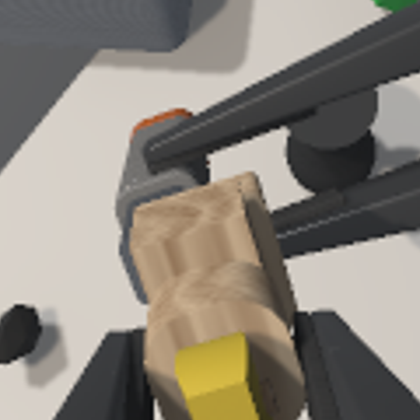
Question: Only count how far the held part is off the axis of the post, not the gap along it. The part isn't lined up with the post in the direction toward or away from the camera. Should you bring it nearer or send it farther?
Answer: Farther
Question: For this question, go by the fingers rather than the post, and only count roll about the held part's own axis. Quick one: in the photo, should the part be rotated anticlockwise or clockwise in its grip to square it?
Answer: It should be rotated clockwise in its grip.
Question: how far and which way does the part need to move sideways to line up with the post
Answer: 9 mm left
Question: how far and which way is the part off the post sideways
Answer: 9 mm right
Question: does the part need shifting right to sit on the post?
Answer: no
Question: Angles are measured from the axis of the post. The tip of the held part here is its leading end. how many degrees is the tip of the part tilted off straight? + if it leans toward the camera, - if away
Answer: +2°
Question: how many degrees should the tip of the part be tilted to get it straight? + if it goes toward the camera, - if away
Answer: -2°
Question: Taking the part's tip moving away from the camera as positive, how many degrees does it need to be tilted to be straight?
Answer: 2°
